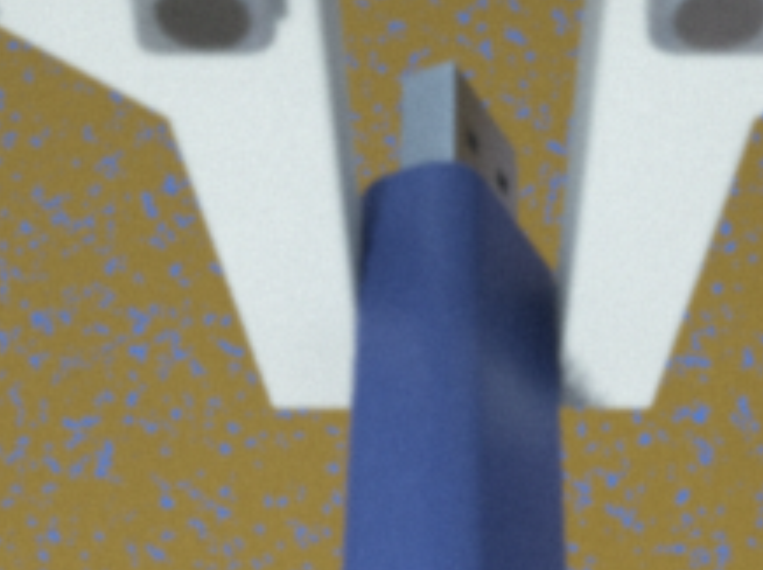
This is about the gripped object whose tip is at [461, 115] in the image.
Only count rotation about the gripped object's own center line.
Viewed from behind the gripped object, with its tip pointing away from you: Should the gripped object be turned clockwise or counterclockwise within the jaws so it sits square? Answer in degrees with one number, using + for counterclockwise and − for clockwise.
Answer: -26
